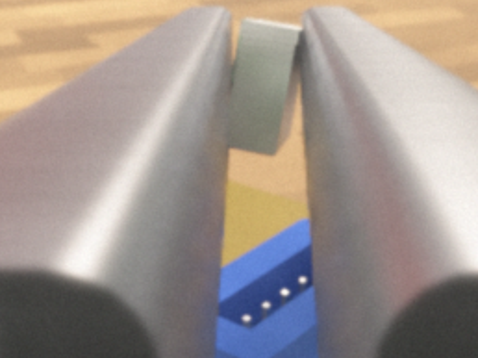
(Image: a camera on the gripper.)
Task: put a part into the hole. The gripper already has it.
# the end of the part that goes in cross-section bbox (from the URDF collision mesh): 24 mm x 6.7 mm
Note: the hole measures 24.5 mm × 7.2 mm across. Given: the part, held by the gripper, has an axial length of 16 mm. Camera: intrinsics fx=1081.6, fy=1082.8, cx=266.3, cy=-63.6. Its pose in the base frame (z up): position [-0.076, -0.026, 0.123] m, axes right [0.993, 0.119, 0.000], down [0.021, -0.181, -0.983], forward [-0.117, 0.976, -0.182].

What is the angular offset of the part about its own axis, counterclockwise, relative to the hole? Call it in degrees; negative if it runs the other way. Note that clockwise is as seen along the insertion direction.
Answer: 29.9
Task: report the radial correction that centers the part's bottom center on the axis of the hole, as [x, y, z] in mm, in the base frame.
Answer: [3.7, -1.1, 0.0]
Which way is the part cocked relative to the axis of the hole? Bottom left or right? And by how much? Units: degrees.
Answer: Left, 10.2°
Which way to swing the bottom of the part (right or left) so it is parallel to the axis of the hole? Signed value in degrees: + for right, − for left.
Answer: 10.2
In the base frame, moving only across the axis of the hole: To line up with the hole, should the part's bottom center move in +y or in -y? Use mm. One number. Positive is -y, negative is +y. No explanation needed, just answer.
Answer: 1.1
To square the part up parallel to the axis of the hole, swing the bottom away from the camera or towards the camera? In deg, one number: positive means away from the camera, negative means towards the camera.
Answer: 14.5
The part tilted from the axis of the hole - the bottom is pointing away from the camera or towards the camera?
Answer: Towards
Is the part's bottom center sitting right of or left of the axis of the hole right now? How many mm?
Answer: Left, 3.6 mm
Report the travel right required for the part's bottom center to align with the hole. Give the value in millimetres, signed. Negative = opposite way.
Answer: 3.6
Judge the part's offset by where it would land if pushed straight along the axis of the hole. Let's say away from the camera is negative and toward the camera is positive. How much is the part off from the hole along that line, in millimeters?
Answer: -1.5 mm
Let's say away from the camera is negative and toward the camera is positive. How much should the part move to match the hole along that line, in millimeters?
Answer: +1.5 mm
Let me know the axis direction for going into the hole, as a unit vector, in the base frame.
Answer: [0.00, 0.00, -1.00]
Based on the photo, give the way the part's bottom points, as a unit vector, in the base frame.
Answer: [-0.15, -0.26, -0.95]
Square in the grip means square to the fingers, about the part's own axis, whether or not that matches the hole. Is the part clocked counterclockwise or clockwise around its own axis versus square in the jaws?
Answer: Clockwise
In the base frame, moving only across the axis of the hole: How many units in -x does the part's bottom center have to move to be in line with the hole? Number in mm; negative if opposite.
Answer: -3.7
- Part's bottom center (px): (258, 142)
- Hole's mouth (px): (284, 281)
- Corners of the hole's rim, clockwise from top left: (205, 311), (314, 241), (356, 255), (250, 329)
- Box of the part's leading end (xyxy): [221, 129, 289, 157]
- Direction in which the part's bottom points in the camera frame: [-0.18, 0.98, -0.07]
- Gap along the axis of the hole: 19.3 mm
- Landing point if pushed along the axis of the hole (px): (258, 276)
